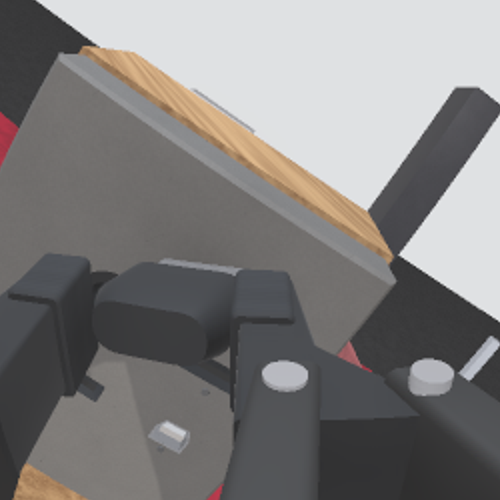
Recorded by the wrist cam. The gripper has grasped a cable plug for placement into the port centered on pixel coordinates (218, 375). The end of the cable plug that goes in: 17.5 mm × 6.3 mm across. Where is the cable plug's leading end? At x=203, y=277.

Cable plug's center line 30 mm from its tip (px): x=147, y=333
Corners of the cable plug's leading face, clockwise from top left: x=164, y=257, x=245, y=268, x=244, y=297, x=164, y=286
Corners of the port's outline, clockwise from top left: x=191, y=346, x=258, y=384, x=243, y=402, x=178, y=365
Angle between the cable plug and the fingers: 13°
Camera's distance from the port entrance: 12.0 cm
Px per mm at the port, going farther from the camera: 3.4
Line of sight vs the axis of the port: 35°
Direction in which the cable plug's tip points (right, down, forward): [0.06, -0.05, 1.00]
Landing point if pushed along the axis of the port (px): x=205, y=272
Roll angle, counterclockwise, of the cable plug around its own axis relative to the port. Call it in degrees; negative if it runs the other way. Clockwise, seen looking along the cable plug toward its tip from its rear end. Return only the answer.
+31
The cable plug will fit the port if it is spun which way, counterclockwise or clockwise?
clockwise
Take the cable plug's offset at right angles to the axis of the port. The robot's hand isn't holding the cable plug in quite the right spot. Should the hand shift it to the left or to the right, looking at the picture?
It should shift it to the right.
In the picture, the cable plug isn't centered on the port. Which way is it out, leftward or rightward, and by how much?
Leftward, 8.8 mm
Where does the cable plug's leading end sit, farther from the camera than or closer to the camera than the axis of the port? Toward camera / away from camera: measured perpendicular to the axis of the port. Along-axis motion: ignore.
Closer
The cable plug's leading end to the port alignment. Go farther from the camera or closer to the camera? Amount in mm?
Farther, 24.9 mm
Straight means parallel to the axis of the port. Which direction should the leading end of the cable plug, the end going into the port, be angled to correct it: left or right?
left
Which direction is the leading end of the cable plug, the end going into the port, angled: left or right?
right
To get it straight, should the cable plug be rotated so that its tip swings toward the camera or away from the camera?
Toward the camera
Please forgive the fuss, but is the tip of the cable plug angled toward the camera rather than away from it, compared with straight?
No
